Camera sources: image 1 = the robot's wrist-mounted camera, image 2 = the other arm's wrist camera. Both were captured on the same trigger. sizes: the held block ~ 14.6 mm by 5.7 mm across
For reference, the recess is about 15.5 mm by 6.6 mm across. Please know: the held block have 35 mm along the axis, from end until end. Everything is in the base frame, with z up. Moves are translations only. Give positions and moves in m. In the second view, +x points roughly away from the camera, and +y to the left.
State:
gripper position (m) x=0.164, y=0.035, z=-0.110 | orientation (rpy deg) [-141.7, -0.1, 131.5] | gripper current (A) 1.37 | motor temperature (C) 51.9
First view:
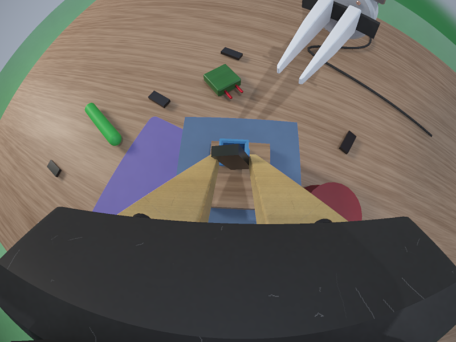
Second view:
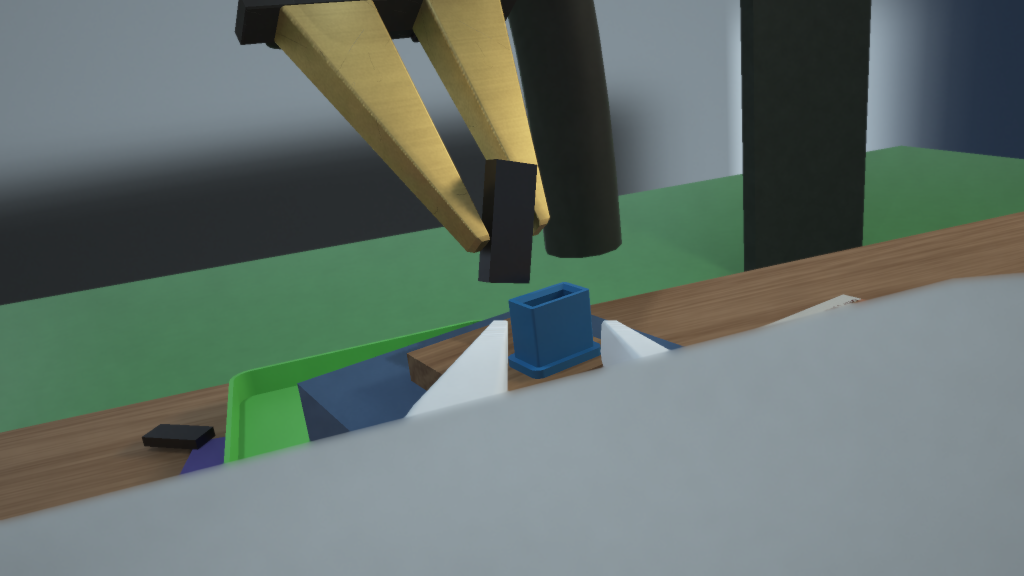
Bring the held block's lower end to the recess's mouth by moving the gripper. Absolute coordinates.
x=0.157, y=0.022, z=-0.112
